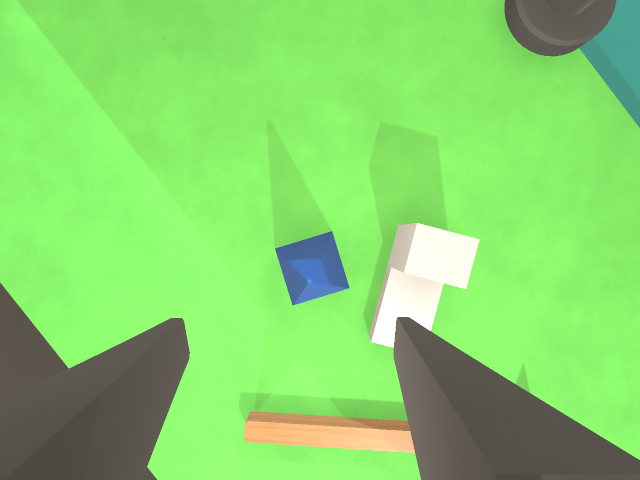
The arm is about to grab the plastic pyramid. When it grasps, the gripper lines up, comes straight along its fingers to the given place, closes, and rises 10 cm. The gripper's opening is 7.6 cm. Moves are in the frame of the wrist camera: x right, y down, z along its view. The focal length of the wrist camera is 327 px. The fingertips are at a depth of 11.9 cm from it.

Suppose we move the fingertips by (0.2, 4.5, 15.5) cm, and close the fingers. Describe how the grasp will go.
The fingers miss it, and close on air.

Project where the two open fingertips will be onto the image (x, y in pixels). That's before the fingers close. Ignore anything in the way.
(265, 336) and (355, 335)

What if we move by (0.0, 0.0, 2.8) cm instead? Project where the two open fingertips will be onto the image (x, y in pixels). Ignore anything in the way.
(211, 319) and (380, 319)

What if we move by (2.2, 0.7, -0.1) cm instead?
(247, 357) and (456, 356)

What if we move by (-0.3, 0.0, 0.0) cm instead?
(179, 336) and (387, 336)

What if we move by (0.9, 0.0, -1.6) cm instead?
(194, 351) and (434, 350)
